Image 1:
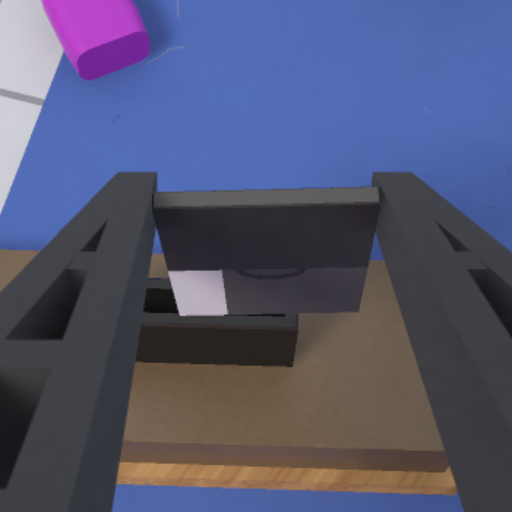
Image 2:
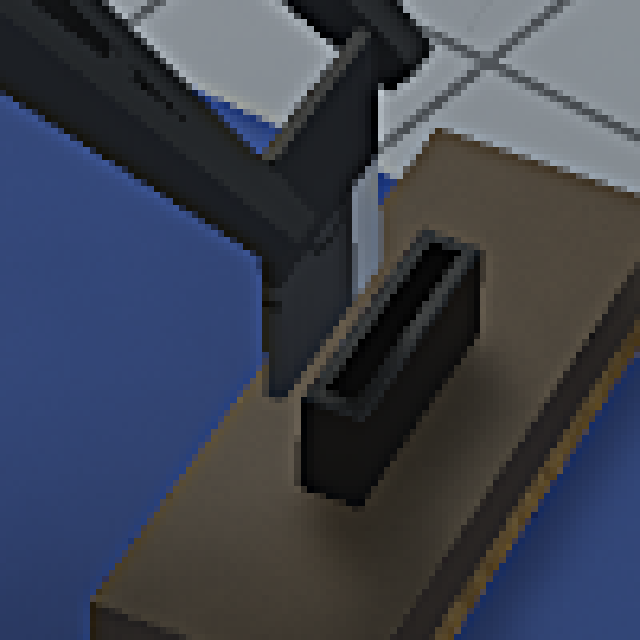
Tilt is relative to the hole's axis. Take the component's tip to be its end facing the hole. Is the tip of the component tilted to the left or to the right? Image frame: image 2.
The tip is tilted to the right.

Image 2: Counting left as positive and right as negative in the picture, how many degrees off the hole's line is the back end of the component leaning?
3°

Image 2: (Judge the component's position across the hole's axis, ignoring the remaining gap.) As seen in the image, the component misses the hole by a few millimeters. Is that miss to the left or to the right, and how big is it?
To the left, 7.5 mm

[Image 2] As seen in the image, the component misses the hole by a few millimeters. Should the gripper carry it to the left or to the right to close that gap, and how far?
To the right, 7.5 mm

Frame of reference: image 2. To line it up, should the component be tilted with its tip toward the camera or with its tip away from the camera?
Tilt it 4° with its tip away from the camera.

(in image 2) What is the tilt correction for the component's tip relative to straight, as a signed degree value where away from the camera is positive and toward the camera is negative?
+4°

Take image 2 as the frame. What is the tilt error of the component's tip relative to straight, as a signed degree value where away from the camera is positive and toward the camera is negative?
-4°

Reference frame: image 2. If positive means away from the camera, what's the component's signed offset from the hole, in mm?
-7.9 mm

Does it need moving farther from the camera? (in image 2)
Yes.

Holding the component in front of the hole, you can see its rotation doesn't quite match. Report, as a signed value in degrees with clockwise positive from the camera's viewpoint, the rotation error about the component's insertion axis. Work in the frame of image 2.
-2 degrees
